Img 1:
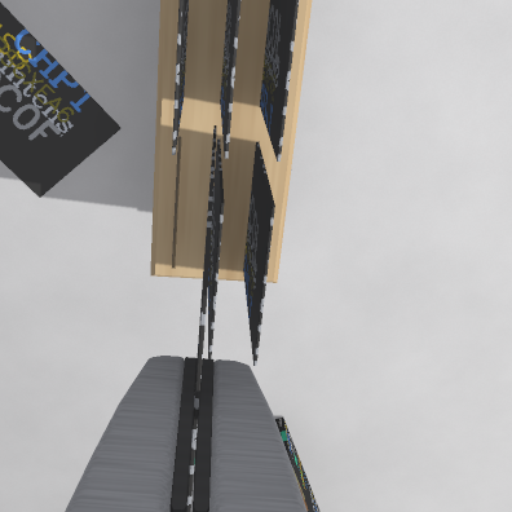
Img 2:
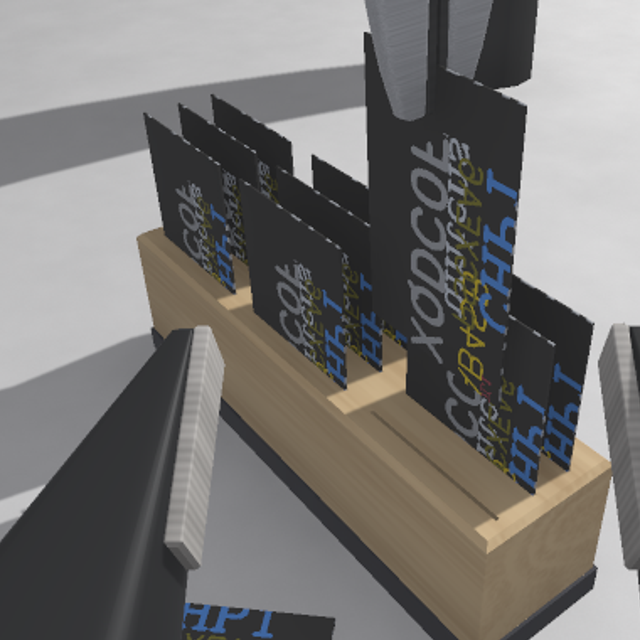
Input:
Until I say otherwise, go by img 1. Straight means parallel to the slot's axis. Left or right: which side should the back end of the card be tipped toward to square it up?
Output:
Right
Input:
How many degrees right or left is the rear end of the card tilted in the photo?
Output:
2° left.
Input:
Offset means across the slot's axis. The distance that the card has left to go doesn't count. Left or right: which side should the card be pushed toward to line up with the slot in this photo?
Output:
left
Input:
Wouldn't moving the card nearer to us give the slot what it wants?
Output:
No
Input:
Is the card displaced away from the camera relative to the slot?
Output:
No
